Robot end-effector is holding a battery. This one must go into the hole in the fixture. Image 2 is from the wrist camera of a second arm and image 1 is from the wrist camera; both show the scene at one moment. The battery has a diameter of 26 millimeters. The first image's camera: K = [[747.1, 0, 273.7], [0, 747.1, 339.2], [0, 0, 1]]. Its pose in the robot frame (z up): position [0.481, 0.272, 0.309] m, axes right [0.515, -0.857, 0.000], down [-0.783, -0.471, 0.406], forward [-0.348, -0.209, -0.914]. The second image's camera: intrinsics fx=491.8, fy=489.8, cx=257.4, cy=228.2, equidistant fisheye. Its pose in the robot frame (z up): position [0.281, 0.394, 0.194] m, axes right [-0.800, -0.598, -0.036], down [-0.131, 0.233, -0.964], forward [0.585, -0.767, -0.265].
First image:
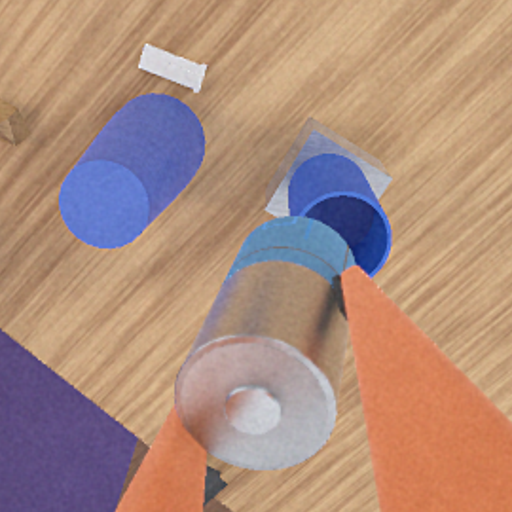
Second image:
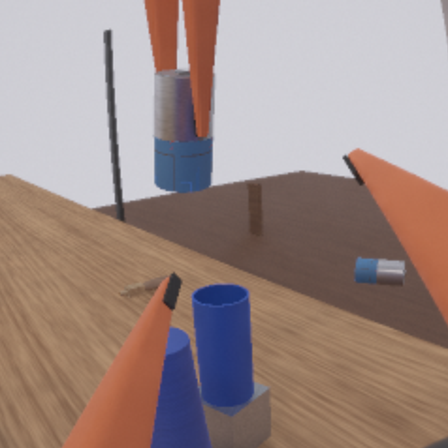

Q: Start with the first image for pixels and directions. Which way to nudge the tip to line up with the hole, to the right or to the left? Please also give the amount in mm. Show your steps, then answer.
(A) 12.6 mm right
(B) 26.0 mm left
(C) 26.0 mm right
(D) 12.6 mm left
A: Tip at (295, 272), hole at (341, 241)
Gap along the axis ≈ 60.7 mm
Pushed straight in, it lands at (290, 204)
Its miss has a component of 43.3 px to the left
Scale that way ≈ 3.45 px/mm
Offset = 43.3 / 3.45 = 12.6 mm
=> A

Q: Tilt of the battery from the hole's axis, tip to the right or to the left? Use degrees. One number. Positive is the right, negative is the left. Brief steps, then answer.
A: Tip at (295, 272)
50 mm back along its center line: (253, 407)
If it were straight, that would be at (304, 378)
The difference has a component of 57.1 px to the left
At about 6.42 px/mm, that's 57.1 / 6.42 = 8.9 mm
Its tail end leans asin(8.9 / 50) = 10° that way, so its tip points to the right
=> 10

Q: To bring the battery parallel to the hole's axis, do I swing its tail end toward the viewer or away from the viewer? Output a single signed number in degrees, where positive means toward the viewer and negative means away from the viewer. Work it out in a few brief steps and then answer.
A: Tip at (295, 272)
50 mm back along its center line: (253, 407)
If it were straight, that would be at (304, 378)
The difference has a component of 21.8 px away from the viewer
At about 5.74 px/mm, that's 21.8 / 5.74 = 3.8 mm
Its tail end leans asin(3.8 / 50) = 4° that way, so its tip points toward the viewer
=> 4

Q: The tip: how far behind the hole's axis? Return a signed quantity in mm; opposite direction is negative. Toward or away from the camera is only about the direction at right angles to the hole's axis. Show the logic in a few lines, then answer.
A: The first image: tip at (295, 272), hole at (341, 241)
The second image: tip at (183, 183), hole at (220, 294)
Let g be the gap along the axis, d the offset away from the first image's camera, and s the offset to the right in the first image
s ≈ -12.6 mm
In the first image it looks 3.6 mm out along the axis: 0.3 g + 0.95 d + 0.09 s = 3.6
In the second image it looks 51.0 mm out along the axis: 0.92 g + 0.39 s = 51.0
Solving: g = 60.8 mm, d = -14.2 mm
=> -14.2
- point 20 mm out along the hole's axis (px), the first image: (347, 262)
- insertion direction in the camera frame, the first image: [0.00, -0.41, 0.91]
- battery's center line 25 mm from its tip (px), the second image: (183, 129)
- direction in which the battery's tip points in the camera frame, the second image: [-0.06, 0.90, 0.42]
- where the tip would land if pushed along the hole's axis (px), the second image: (193, 306)

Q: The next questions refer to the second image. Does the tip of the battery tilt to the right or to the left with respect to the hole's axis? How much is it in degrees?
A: 4° left
